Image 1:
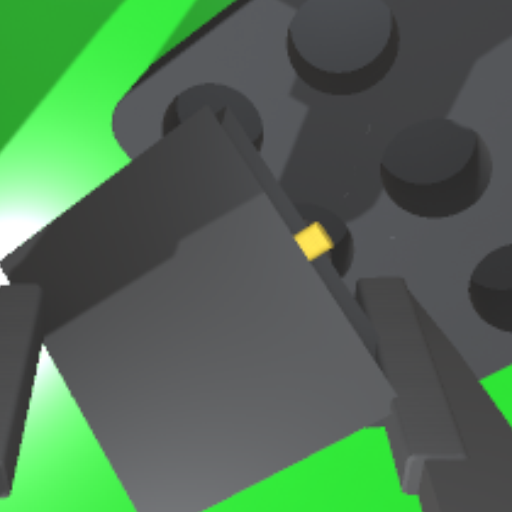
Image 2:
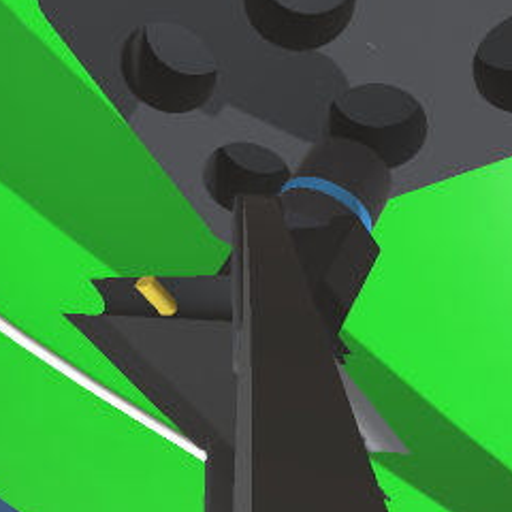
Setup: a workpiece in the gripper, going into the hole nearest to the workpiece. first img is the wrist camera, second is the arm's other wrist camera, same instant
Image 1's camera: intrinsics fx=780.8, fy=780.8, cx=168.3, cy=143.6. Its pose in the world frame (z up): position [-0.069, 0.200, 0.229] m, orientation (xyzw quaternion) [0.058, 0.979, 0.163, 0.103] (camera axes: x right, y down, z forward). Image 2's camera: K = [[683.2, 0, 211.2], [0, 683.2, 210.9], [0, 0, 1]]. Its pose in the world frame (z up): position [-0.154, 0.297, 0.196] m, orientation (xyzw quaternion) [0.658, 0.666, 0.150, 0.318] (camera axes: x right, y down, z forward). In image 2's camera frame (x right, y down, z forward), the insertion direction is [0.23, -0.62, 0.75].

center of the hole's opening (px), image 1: (303, 248)
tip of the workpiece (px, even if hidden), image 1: (285, 259)
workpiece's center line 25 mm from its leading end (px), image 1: (255, 277)
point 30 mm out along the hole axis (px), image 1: (300, 306)
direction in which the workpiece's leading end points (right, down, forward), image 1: [0.40, -0.03, 0.92]
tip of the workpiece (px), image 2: (349, 171)
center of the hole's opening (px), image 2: (374, 128)
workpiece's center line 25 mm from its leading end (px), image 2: (307, 242)
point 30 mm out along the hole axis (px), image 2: (368, 196)
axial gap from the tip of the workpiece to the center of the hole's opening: 15.4 mm
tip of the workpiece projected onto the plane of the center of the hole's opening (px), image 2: (353, 139)
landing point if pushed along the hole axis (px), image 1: (287, 232)
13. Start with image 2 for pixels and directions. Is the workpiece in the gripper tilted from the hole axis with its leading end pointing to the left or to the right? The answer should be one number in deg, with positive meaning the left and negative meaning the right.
-18
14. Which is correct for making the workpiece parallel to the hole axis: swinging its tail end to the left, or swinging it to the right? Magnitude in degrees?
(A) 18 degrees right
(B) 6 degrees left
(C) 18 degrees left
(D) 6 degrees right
A
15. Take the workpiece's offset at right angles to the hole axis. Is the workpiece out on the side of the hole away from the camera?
Yes
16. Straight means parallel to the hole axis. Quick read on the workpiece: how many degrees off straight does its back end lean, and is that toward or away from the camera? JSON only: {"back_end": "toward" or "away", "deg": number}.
{"back_end": "away", "deg": 12}
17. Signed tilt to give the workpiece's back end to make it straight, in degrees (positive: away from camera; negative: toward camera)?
-12°
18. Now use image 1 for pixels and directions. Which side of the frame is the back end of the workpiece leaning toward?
Left
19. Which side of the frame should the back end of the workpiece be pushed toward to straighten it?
Right
